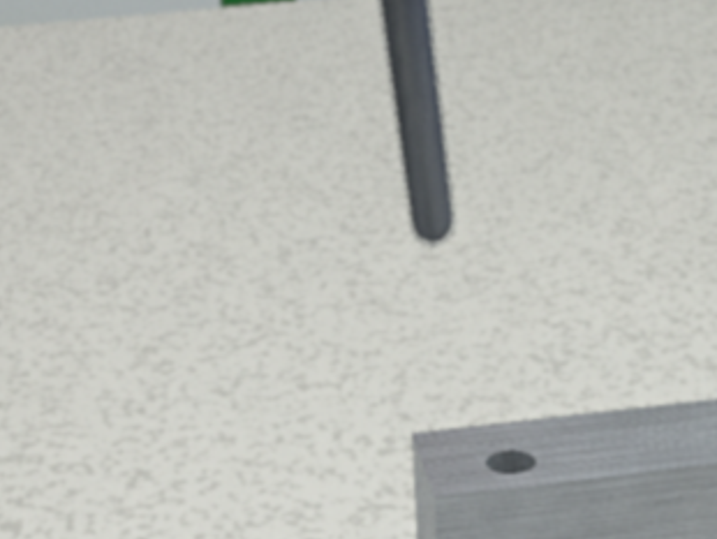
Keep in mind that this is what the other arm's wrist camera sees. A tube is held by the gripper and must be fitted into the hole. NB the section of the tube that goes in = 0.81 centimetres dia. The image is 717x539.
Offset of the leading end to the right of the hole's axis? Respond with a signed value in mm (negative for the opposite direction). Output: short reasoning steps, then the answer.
Leading end at [435, 243], hole at [510, 462]
Gap along the axis ≈ 39.2 mm
Pushed straight in, it lands at [442, 446]
Its miss has a component of 67.6 px to the left
Scale that way ≈ 5.47 px/mm
Offset = 67.6 / 5.47 = 12.4 mm
=> -12.4

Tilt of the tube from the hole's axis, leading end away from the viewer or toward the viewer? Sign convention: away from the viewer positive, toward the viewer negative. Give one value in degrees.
+10

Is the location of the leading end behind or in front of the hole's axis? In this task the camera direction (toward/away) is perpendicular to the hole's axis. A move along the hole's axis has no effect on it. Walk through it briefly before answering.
Leading end at [435, 243], hole at [510, 462]
Gap along the axis ≈ 39.2 mm
Pushed straight in, it lands at [442, 446]
Its miss has a component of 17.1 px away from the viewer
Scale that way ≈ 2.52 px/mm
Offset = 17.1 / 2.52 = 6.8 mm
=> Behind

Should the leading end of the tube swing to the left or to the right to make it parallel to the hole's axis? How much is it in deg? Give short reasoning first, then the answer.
Leading end at [435, 243]
30 mm back along its center line: [413, 77]
If it were straight, that would be at [428, 65]
The difference has a component of 14.3 px to the left
At about 6.24 px/mm, that's 14.3 / 6.24 = 2.3 mm
Its rear end leans asin(2.3 / 30) = 4° that way, so its leading end points to the right
=> 4 degrees left
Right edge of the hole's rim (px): [536, 461]
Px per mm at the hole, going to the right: 5.5
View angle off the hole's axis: 62 degrees
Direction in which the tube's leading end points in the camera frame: [0.13, 0.75, 0.65]
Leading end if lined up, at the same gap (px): [508, 254]
